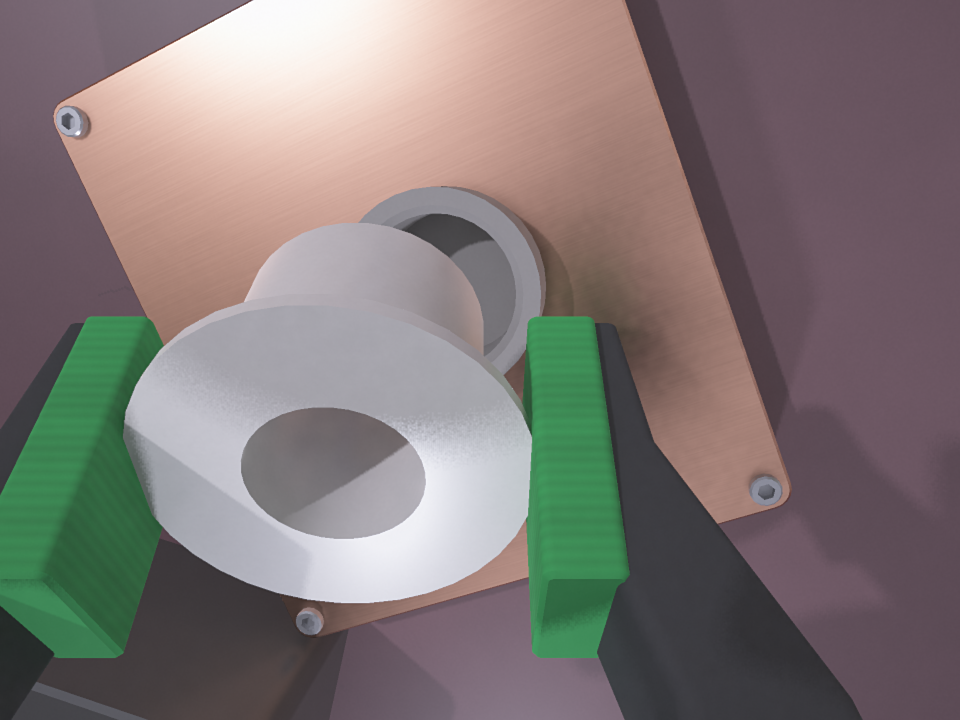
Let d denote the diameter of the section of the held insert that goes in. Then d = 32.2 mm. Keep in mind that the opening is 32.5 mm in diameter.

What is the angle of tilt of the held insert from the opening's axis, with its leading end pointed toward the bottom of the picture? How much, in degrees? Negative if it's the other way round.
-23
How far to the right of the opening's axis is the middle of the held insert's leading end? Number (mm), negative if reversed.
1.8
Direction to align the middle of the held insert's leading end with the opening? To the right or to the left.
left
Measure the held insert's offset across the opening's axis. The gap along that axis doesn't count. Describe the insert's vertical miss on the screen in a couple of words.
Too far up
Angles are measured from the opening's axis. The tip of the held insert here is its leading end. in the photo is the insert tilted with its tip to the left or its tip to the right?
left
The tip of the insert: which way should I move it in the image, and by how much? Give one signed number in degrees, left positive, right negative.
-9°
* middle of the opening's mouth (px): [435, 294]
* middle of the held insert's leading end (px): [366, 329]
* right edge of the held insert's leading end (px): [483, 323]
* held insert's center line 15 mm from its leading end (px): [351, 398]
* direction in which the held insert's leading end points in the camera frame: [0.00, -0.59, 0.80]
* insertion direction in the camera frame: [0.17, -0.24, 0.96]
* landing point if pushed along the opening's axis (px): [444, 282]
